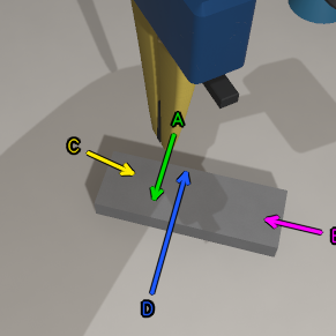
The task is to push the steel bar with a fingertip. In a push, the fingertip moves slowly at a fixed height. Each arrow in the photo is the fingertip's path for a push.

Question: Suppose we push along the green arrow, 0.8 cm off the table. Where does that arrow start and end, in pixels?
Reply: From [173, 135] to [154, 198]

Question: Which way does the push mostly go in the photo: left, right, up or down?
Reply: down

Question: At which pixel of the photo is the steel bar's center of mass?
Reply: [190, 202]

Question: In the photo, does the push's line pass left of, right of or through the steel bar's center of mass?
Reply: Left of it

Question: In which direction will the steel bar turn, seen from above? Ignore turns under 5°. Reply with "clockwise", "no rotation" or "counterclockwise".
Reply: counterclockwise
